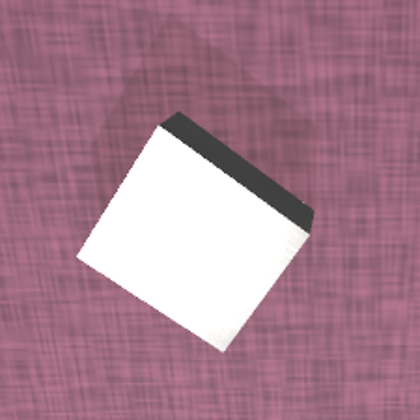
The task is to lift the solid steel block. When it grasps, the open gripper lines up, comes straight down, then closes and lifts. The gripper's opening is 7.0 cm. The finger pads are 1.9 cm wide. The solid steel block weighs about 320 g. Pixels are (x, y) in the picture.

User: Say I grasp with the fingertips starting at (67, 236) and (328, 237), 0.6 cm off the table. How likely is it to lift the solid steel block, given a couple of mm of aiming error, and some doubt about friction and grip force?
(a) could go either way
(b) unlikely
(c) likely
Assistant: c
